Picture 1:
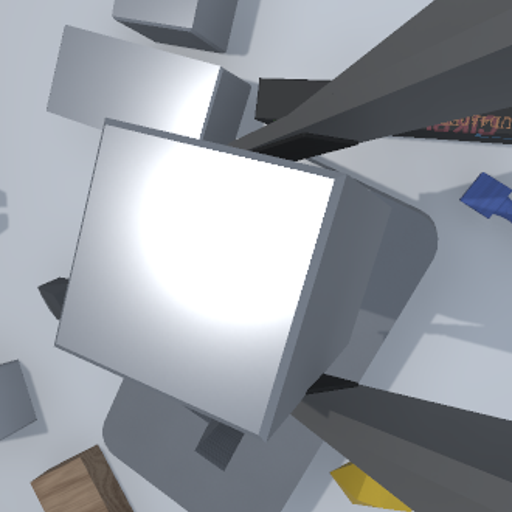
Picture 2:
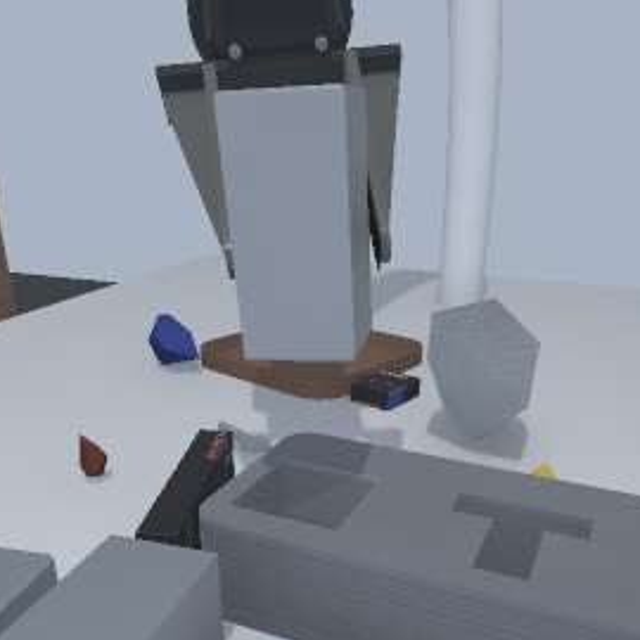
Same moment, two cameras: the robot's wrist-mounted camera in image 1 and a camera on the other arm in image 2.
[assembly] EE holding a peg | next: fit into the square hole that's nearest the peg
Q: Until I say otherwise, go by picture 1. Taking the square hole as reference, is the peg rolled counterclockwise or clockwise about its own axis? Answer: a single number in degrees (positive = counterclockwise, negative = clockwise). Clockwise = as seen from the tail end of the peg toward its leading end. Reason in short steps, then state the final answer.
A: Across its leading end, its midline runs from (285, 316) to (321, 194)
Matched to the square hole, that would run from (273, 310) to (333, 198)
So it's rolled about 12° counterclockwise
Answer: 12
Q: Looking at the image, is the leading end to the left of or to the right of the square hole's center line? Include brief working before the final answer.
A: Leading end at (302, 256), square hole at (280, 234)
Gap along the axis ≈ 52.6 mm
Pushed straight in, it lands at (332, 242)
Its miss has a component of 52.5 px right
Scale that way ≈ 2.48 px/mm
Offset = 52.5 / 2.48 = 21.2 mm
Answer: Right
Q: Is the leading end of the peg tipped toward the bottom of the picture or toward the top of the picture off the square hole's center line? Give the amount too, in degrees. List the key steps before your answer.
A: Leading end at (302, 256)
50 mm back along its center line: (250, 262)
If it were straight, that would be at (251, 280)
The difference has a component of 17.7 px toward the top of the picture
At about 4.55 px/mm, that's 17.7 / 4.55 = 3.9 mm
Its tail end leans asin(3.9 / 50) = 4° that way, so its leading end points toward the bottom of the picture
Answer: 4° down
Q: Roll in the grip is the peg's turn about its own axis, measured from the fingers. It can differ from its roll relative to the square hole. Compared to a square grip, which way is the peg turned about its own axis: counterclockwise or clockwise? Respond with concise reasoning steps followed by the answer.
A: Across its leading end, its midline runs from (285, 316) to (321, 194)
Square in the fingers, that would run from (303, 319) to (302, 192)
So it's rolled about 17° clockwise
Answer: Clockwise
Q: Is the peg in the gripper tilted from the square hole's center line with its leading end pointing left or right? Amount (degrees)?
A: 1° right
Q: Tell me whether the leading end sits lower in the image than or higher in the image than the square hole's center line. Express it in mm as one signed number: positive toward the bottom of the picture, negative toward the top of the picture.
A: 2.3
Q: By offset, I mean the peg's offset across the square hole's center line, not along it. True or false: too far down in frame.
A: True
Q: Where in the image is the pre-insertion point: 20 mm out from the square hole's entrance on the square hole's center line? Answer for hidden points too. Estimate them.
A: (266, 238)
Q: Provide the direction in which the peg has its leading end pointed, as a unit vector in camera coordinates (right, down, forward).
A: [0.40, -0.04, 0.91]
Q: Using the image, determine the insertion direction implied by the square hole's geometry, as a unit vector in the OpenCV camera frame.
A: [0.40, -0.12, 0.91]
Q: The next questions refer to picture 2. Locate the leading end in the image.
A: (311, 345)
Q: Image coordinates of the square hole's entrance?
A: (306, 490)
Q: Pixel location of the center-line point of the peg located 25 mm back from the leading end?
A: (307, 278)
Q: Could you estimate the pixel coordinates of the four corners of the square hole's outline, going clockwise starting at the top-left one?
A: (228, 503), (281, 458), (377, 479), (335, 529)
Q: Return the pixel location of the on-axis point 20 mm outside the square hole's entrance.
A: (306, 444)
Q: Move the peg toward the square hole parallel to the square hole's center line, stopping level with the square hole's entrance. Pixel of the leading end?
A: (310, 467)
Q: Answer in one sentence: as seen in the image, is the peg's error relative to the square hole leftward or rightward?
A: Its error is rightward.
